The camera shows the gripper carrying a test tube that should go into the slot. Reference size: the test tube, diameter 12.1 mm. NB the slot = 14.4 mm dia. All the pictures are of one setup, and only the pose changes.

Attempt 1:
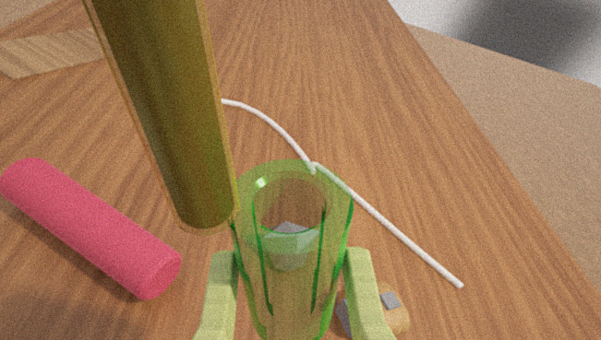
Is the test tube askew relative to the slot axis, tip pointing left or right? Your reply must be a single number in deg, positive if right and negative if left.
-0.5
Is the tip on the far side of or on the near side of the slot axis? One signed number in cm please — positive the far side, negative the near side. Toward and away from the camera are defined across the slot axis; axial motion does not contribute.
-0.03
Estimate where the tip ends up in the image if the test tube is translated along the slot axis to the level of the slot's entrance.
(208, 213)
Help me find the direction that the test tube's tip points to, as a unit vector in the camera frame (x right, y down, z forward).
[0.02, 0.64, 0.77]

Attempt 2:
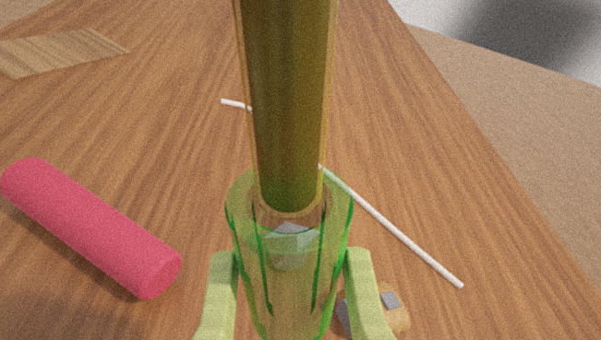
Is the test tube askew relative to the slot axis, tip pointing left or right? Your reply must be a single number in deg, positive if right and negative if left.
0.0
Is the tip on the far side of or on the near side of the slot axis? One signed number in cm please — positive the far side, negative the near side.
0.00
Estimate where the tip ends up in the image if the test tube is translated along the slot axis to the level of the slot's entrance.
(288, 199)
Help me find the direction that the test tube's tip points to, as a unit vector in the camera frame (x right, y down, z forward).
[0.03, 0.64, 0.77]

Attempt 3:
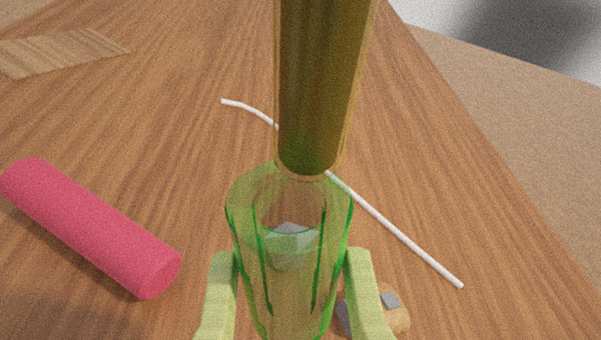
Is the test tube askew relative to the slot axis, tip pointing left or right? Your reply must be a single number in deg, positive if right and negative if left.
-3.2
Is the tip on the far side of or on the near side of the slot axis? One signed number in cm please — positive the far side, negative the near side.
0.31
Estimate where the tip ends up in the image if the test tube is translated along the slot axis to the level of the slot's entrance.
(305, 188)
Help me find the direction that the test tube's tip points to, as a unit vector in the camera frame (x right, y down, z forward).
[-0.03, 0.57, 0.82]
